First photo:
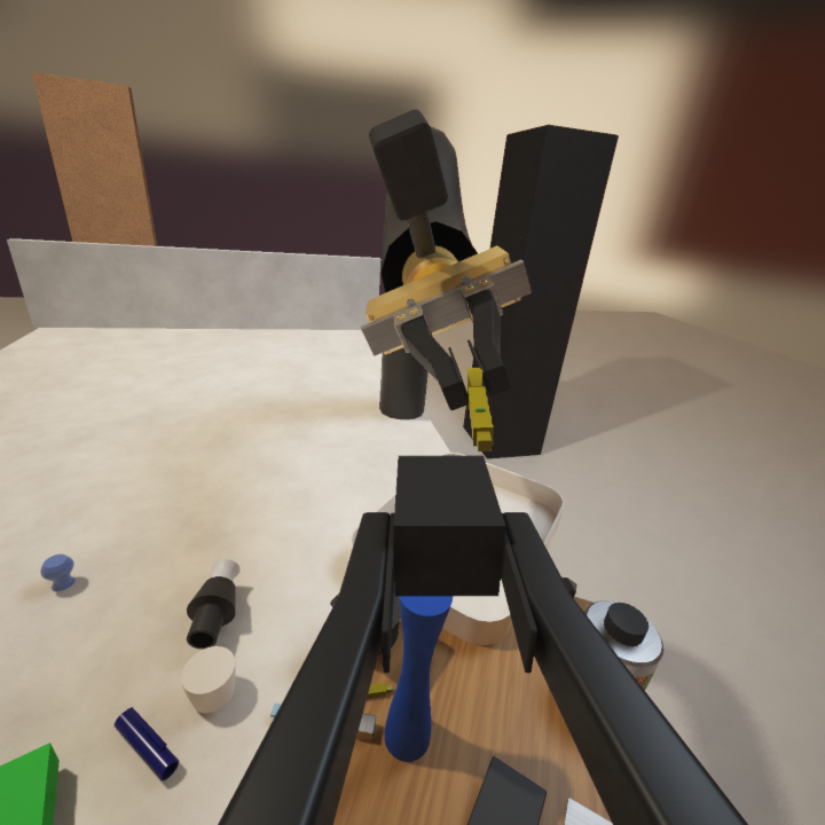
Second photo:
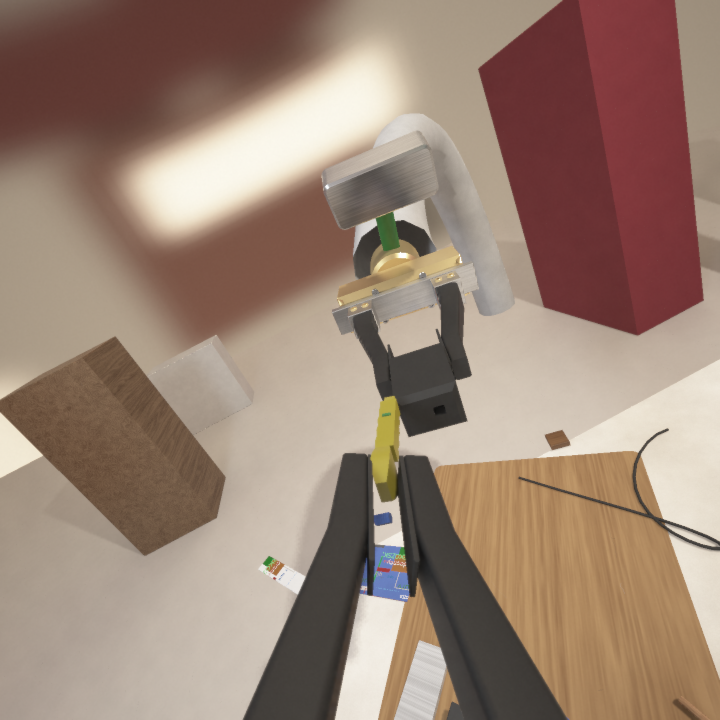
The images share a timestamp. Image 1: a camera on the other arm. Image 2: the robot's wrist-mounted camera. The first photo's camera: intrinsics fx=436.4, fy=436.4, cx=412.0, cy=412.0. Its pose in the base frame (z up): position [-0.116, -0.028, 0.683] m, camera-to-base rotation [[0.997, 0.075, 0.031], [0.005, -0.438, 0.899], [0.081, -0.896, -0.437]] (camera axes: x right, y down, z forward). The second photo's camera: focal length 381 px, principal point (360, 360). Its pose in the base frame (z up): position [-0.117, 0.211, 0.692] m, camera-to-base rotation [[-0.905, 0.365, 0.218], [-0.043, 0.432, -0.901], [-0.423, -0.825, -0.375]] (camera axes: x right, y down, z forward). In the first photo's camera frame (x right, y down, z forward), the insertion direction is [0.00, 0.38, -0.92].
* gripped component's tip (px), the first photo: (484, 446)
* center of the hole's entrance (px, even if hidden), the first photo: (428, 479)
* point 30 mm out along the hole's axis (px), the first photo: (426, 437)
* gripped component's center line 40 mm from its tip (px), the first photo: (475, 387)
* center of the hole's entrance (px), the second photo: (439, 410)
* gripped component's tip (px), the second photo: (390, 401)
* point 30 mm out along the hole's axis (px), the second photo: (455, 466)
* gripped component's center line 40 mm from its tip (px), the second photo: (385, 468)
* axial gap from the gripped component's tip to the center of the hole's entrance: 0.7 mm
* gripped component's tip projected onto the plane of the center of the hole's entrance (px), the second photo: (390, 400)
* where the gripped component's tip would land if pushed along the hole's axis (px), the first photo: (485, 447)
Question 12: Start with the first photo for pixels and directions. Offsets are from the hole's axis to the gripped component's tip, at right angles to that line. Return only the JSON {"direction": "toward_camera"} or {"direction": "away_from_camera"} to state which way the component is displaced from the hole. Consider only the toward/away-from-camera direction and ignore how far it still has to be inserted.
{"direction": "toward_camera"}
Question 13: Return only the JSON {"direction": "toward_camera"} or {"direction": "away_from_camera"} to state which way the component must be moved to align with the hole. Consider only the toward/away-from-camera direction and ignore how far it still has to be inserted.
{"direction": "away_from_camera"}
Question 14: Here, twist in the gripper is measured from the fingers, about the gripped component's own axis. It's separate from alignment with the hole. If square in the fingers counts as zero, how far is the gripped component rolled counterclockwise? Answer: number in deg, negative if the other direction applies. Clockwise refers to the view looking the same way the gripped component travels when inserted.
18
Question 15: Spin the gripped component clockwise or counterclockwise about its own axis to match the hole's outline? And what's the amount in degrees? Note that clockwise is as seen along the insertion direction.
counterclockwise, 4°
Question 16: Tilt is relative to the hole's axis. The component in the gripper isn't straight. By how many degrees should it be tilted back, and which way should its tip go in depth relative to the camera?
6°, tip toward the camera
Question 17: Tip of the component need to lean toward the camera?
Yes
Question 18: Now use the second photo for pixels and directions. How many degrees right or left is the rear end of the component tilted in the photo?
4° left.
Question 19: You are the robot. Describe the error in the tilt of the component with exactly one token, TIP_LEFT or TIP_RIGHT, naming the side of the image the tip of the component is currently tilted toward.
TIP_RIGHT
